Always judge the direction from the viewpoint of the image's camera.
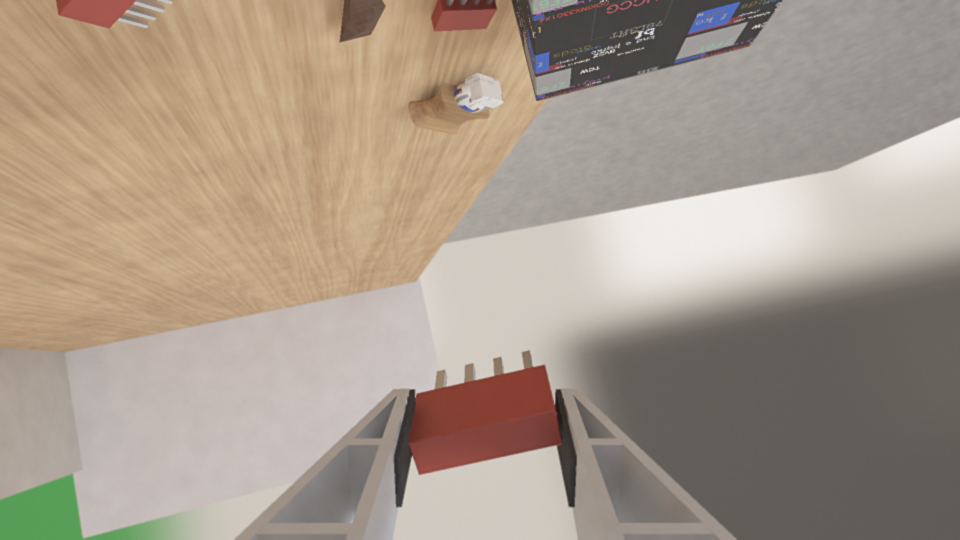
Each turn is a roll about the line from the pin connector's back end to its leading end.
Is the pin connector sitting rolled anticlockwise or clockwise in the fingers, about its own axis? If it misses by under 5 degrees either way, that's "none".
Anticlockwise
